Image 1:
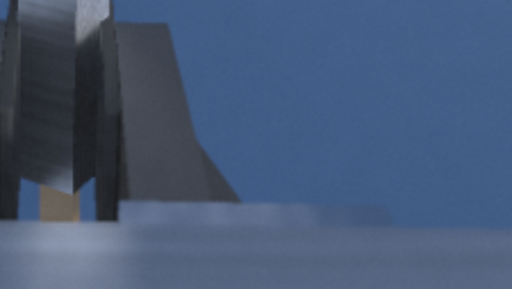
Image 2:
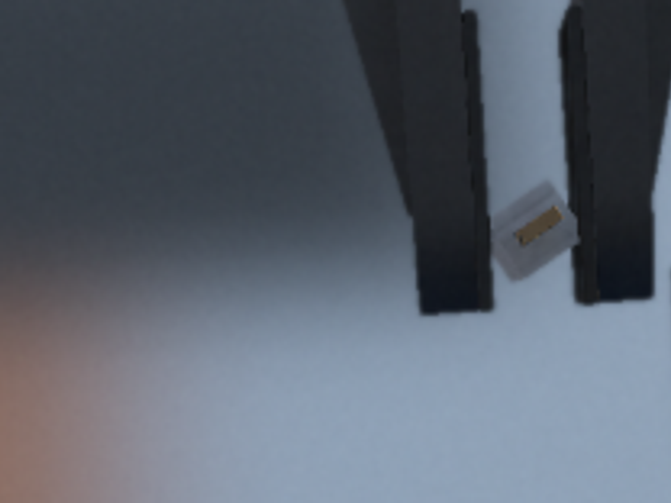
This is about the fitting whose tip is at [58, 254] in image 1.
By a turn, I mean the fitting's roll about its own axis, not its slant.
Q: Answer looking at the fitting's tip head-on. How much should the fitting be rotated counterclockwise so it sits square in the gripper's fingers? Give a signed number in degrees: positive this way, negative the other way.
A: -31
